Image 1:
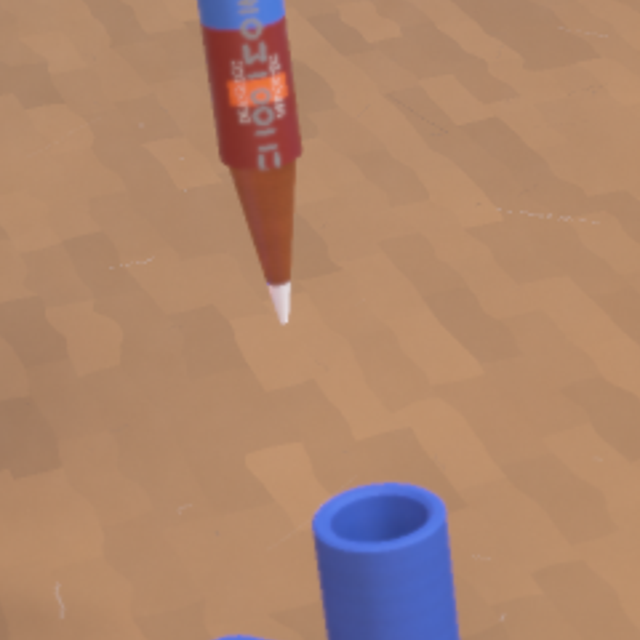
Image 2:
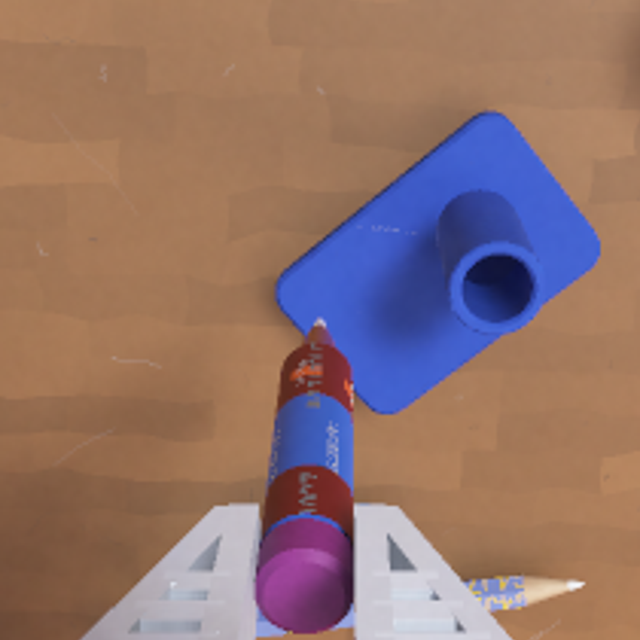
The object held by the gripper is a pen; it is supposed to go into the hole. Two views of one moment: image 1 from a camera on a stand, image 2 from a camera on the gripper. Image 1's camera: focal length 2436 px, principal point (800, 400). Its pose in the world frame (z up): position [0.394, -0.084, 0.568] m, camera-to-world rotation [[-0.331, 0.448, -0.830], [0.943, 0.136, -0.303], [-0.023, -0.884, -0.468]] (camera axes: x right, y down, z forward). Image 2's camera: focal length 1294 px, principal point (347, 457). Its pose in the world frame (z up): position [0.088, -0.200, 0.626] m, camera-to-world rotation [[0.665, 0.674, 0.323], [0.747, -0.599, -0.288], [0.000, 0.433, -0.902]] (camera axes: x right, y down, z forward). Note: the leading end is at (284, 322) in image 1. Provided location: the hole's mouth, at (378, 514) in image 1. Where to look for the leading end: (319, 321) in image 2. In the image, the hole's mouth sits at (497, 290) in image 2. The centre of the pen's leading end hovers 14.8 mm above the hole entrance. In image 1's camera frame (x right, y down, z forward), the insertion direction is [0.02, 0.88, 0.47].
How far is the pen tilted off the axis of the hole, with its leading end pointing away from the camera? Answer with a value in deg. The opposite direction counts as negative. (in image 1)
0
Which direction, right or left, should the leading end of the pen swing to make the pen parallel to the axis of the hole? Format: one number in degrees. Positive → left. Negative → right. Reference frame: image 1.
0
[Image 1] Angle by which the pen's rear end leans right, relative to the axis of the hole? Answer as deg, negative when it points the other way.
0
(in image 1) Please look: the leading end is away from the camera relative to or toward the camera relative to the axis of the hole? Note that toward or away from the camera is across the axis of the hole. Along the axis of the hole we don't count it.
away
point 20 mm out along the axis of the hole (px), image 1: (362, 376)
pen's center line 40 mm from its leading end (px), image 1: (245, 40)
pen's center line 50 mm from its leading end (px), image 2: (312, 451)
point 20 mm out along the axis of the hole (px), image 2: (510, 329)
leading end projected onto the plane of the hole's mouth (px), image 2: (321, 292)
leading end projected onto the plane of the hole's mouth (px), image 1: (297, 418)
